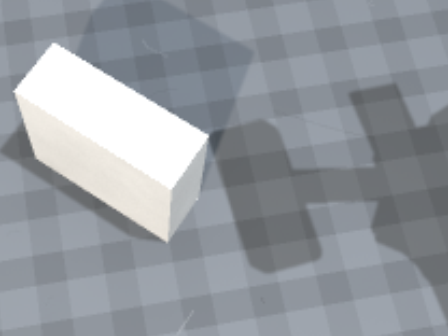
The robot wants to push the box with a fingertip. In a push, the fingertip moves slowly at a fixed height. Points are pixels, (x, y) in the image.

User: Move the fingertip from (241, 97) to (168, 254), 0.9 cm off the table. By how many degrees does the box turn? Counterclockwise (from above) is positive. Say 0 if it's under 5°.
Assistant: -32

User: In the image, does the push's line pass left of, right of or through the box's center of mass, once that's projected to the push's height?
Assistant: Right of it

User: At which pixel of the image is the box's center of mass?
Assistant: (113, 148)
